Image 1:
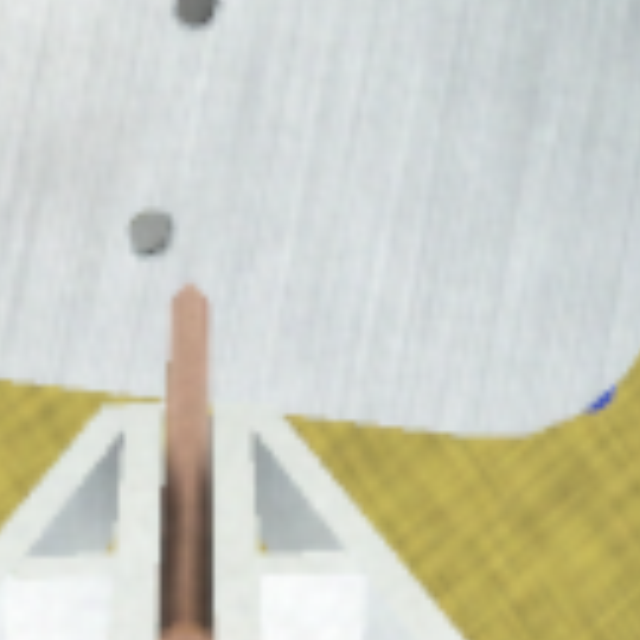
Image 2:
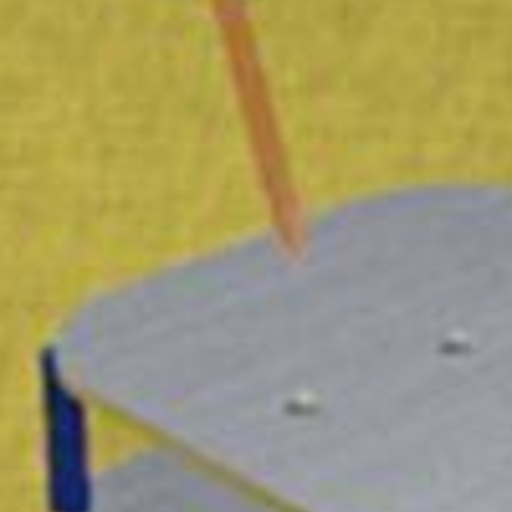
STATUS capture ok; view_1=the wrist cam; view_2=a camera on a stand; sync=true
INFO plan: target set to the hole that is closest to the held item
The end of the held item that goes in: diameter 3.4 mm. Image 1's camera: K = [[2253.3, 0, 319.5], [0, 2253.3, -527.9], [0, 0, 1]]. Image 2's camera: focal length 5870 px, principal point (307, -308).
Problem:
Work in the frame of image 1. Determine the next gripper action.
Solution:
Swing the held item's rear end 11.6° right and 5.0° up in the image, pivoting on its tip. Then push it straight in.
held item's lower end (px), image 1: (189, 284)
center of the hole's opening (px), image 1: (151, 235)
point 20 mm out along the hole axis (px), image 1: (193, 300)
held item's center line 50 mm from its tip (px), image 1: (185, 591)
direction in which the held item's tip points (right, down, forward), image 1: [-0.05, -0.04, 1.00]
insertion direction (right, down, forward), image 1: [-0.25, 0.05, 0.97]
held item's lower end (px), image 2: (300, 270)
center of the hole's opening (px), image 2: (301, 405)
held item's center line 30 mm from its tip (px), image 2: (230, 8)
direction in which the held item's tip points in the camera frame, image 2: [0.24, 0.93, 0.27]
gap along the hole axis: 15.8 mm
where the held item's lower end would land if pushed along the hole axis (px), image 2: (305, 406)
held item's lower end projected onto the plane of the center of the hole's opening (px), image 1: (156, 233)
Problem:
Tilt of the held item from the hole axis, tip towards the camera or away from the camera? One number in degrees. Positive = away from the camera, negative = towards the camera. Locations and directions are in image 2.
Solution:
-3.8
